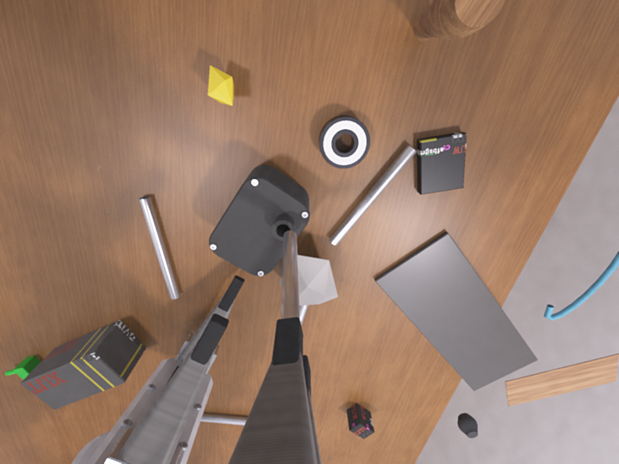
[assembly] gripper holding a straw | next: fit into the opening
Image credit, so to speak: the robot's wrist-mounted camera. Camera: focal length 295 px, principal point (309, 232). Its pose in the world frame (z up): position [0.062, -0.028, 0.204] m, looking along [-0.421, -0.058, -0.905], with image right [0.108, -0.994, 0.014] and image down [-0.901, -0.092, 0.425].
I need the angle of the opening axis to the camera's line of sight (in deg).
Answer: 25.2°

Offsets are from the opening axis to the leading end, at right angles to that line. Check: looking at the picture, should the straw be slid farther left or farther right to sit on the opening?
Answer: Farther left

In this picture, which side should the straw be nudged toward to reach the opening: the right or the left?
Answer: It should be nudged toward the left.

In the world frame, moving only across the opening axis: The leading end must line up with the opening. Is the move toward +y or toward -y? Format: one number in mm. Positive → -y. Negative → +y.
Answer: -4

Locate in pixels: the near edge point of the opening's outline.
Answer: (284, 224)

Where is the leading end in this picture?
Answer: (290, 236)

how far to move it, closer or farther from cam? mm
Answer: farther, 1 mm

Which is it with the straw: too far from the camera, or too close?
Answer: Too close to the camera, 1 mm.

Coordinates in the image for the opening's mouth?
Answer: (283, 230)

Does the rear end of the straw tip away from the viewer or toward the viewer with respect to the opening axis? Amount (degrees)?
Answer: away, 7.3°

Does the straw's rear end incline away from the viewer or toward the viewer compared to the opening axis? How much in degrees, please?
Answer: away, 7.3°

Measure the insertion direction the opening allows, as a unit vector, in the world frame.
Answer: [0.00, 0.00, -1.00]

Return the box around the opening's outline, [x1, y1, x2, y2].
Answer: [276, 224, 290, 237]

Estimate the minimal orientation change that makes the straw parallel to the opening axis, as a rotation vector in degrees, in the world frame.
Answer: [-3, 7, 0]

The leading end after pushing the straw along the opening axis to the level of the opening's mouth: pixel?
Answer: (290, 229)

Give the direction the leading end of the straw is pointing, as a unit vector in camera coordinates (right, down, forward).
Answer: [-0.06, -0.54, 0.84]

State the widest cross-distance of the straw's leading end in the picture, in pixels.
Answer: 13 px

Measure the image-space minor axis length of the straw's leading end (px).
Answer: 11 px

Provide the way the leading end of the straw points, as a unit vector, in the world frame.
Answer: [0.13, 0.06, -0.99]

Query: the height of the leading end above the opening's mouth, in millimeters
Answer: 9 mm

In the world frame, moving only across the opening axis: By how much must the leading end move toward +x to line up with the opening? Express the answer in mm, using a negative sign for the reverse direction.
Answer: -1

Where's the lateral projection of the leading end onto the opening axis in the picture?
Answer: (282, 237)

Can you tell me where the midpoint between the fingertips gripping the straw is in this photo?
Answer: (294, 346)

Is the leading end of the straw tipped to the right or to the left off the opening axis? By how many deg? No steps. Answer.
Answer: left, 3.7°

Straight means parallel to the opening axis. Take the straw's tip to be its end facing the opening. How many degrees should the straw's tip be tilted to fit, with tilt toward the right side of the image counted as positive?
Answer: 3.7°

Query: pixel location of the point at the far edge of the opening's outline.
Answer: (282, 237)
